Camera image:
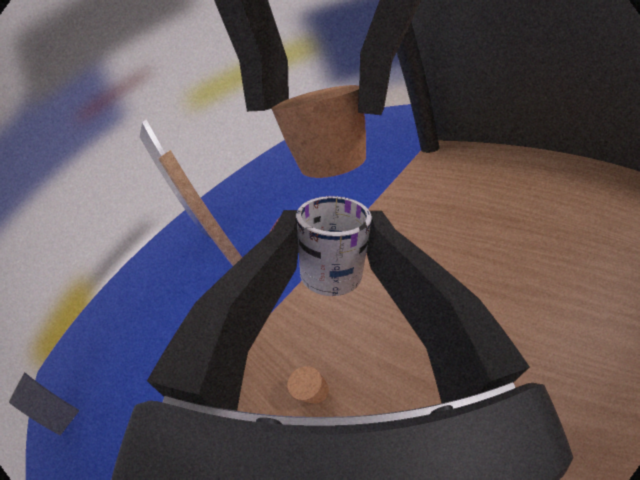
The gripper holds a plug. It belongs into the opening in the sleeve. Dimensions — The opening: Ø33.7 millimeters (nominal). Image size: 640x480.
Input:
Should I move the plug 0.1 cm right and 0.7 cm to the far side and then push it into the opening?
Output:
Not yet. Tilt the plug's back end 14° right and 5° to the far side, pivoting on its leading end. Then make that move, and guide it straight in.
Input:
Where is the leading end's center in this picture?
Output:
(332, 161)
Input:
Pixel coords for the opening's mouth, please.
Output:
(334, 213)
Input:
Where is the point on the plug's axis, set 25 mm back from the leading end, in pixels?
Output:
(318, 105)
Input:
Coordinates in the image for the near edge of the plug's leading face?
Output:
(333, 176)
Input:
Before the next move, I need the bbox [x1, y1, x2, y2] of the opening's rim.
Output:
[301, 198, 366, 231]
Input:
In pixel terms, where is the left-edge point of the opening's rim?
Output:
(301, 212)
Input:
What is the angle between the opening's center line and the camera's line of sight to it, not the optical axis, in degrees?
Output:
59°
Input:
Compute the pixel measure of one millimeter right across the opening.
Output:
2.0
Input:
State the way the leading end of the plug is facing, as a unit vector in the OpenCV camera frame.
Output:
[0.25, 0.72, 0.64]
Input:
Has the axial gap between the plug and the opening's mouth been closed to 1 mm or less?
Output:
No
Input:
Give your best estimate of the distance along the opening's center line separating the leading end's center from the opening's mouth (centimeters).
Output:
3.0 cm
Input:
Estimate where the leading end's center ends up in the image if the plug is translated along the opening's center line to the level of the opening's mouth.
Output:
(331, 219)
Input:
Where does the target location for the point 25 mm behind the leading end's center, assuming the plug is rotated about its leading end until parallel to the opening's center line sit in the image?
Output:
(334, 103)
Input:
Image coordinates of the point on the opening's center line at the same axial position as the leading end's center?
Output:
(336, 156)
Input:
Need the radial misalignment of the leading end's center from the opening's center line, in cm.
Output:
0.7 cm
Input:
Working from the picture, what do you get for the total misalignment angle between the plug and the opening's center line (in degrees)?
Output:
15°
